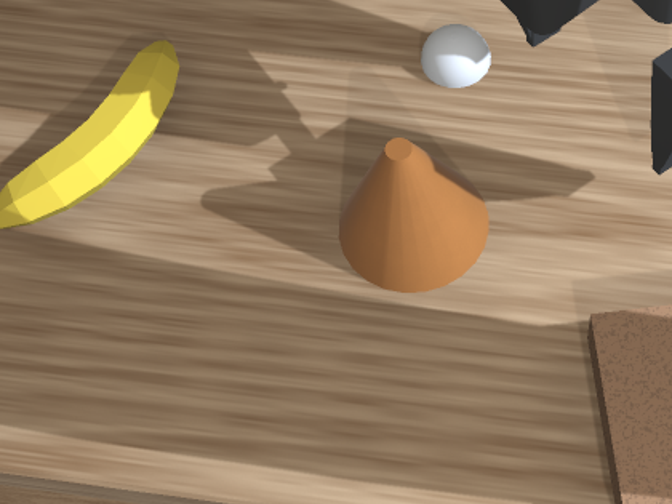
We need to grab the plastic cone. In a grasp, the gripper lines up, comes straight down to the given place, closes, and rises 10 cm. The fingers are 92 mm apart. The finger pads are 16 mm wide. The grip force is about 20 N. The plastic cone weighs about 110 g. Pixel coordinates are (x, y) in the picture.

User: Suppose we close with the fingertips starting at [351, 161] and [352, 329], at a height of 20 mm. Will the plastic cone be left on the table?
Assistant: Yes.
